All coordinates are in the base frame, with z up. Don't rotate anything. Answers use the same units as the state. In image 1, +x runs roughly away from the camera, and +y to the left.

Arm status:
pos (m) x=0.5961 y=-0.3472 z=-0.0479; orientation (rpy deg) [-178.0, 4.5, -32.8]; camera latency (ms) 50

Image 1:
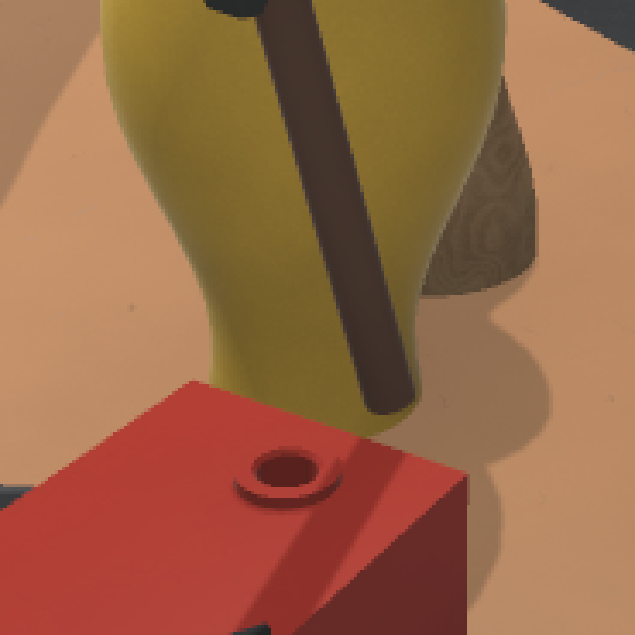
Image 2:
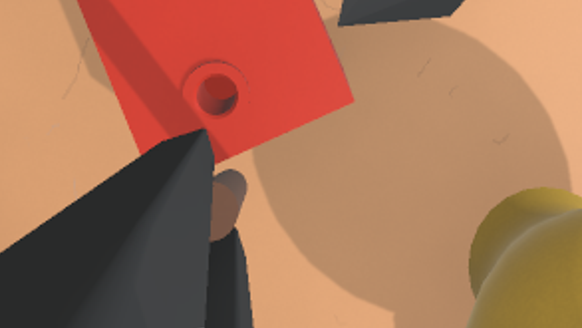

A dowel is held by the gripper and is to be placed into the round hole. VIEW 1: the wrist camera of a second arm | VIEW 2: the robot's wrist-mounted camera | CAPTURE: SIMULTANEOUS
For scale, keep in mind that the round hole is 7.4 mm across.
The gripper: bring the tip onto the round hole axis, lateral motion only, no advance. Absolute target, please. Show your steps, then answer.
Now at x=0.5961 y=-0.3472 z=-0.0479
Move by x=-0.0128 y=0.0107 z=0.0000
x: 0.5961 - 0.0128 = 0.5833
y: -0.3472 + 0.0107 = -0.3365
z: -0.0479 + 0.0000 = -0.0479
=> x=0.5833 y=-0.3365 z=-0.0479
